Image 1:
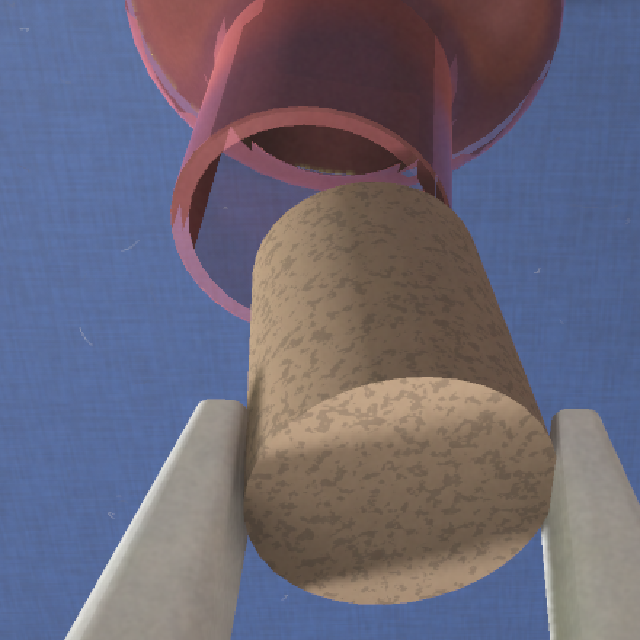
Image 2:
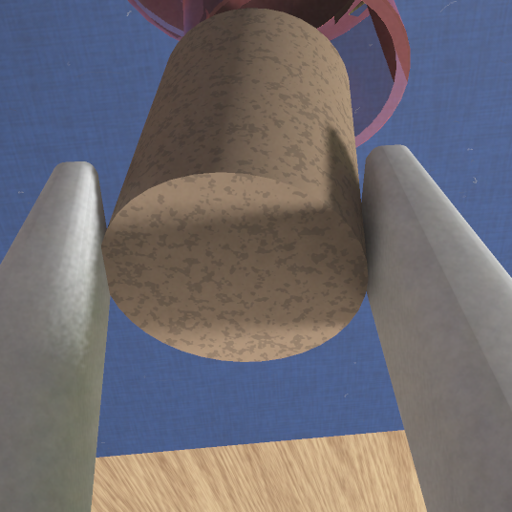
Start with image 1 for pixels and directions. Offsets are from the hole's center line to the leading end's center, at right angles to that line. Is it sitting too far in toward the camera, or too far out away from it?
Too far out away from it
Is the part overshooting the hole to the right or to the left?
right
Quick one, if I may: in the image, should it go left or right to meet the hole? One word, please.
left
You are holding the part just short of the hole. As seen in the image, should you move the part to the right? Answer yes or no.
No
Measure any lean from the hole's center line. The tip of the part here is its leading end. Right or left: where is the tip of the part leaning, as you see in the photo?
left
